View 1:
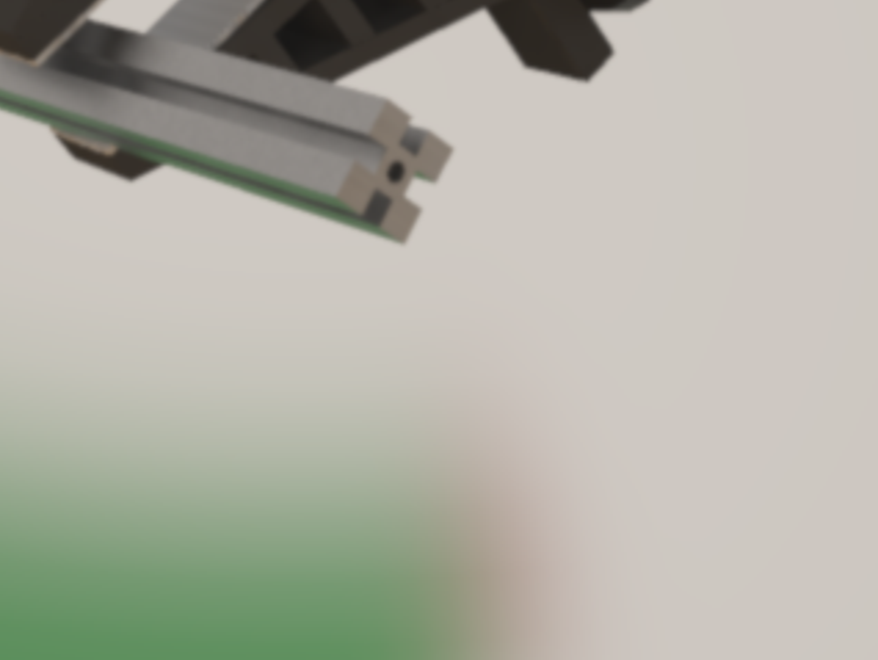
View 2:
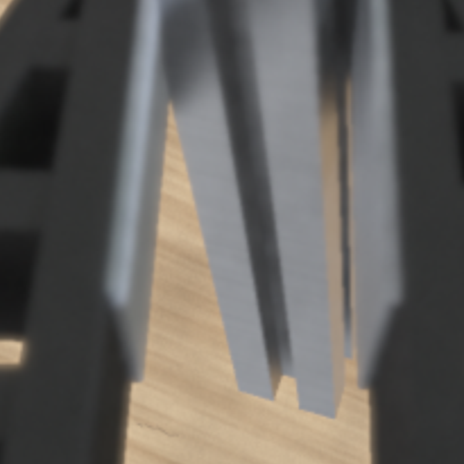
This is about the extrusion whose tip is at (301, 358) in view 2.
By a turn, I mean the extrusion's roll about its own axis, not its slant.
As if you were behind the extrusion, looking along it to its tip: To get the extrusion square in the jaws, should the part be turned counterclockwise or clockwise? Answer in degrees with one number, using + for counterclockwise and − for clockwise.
17
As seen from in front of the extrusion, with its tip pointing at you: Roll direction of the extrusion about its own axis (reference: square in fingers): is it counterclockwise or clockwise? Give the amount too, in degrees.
counterclockwise, 17 degrees
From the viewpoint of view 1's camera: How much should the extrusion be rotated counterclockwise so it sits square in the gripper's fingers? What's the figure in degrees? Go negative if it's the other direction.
-17
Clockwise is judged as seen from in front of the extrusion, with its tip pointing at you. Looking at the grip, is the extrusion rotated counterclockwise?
yes
